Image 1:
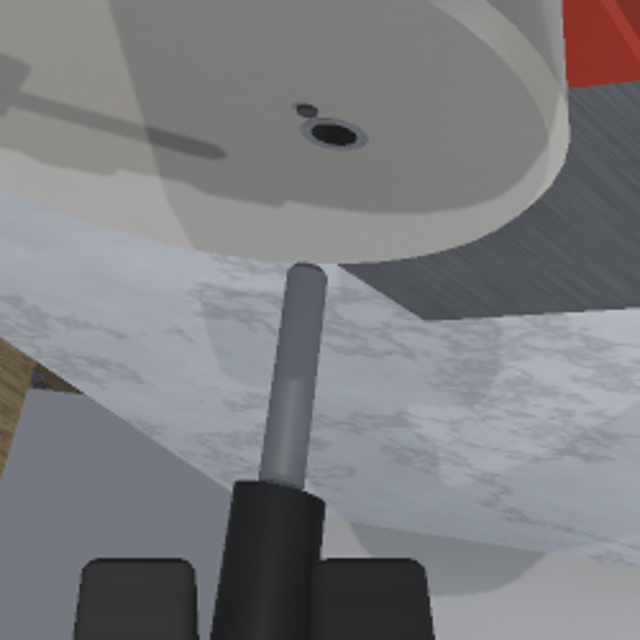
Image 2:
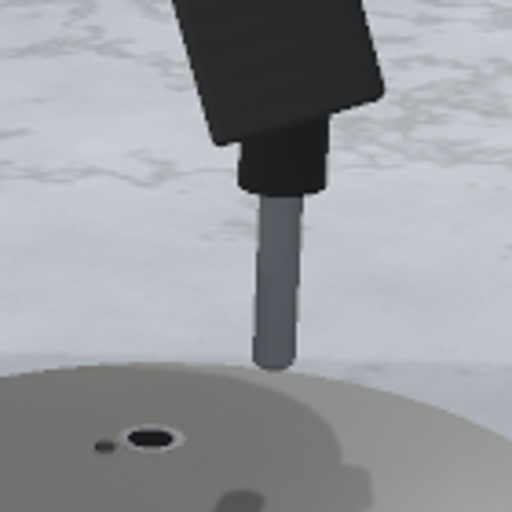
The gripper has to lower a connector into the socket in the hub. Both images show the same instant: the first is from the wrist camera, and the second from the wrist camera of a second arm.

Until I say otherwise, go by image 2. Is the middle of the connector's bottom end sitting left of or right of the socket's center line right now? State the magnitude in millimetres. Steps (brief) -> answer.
Tip at (273, 365), socket at (150, 438)
Gap along the axis ≈ 8.5 mm
Pushed straight in, it lands at (269, 446)
Its miss has a component of 118.9 px right
Scale that way ≈ 10.38 px/mm
Offset = 118.9 / 10.38 = 11.5 mm
Answer: right, 11.5 mm

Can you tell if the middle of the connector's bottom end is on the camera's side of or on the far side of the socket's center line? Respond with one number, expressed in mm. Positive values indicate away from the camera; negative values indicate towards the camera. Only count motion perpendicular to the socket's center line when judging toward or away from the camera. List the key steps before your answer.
Image 2: tip at (273, 365), socket at (150, 438)
Image 1: tip at (308, 268), socket at (334, 134)
Let g be the gap along the axis, d the offset away from image 2's camera, and s the offset to the right in image 2
s ≈ 11.5 mm
In image 2 it looks 7.3 mm out along the axis: 0.91 g + 0.41 d - 0.01 s = 7.3
In image 1 it looks -0.9 mm across the axis (right is positive): 1.0 d = -0.9
Solving: g = 8.6 mm, d = -0.9 mm
Answer: -0.9
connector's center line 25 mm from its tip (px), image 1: (265, 602)
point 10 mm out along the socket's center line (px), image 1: (320, 242)
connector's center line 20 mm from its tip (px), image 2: (282, 163)
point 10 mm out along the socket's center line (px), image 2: (152, 344)
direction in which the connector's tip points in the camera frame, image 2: [0.04, 0.92, 0.39]
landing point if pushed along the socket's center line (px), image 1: (319, 181)

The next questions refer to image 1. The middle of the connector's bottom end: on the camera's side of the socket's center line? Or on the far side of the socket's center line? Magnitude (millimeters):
far side, 11.5 mm

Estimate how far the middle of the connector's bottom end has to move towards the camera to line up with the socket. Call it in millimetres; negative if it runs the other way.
11.5
